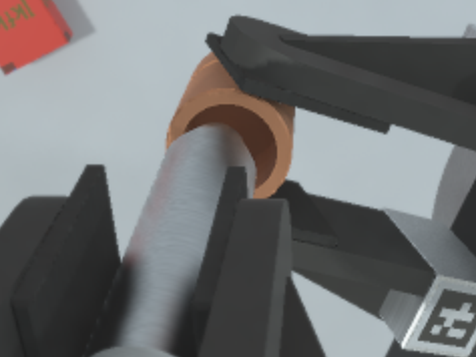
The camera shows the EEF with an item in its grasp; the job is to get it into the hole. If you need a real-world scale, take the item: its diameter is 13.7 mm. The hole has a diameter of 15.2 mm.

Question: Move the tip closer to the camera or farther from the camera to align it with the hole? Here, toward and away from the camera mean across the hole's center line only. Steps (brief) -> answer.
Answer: Tip at (217, 148), hole at (229, 151)
Gap along the axis ≈ 3.4 mm
Pushed straight in, it lands at (219, 140)
Its miss has a component of 6.9 px closer to the camera
Scale that way ≈ 5.99 px/mm
Offset = 6.9 / 5.99 = 1.2 mm
Answer: Farther
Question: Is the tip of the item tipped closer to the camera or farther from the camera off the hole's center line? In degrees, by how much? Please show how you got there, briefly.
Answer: If it were straight, the item would be seen about 20° from end-on
It's seen about 27° from end-on
Its rear end leans 27 - 20 = 7° farther from the camera, so its tip points closer to the camera
Answer: 7 degrees closer
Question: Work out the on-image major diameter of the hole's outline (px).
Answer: 98
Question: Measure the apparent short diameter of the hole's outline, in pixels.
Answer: 90
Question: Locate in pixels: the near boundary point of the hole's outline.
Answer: (241, 106)
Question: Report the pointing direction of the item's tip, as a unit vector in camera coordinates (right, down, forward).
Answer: [0.00, -0.57, 0.82]
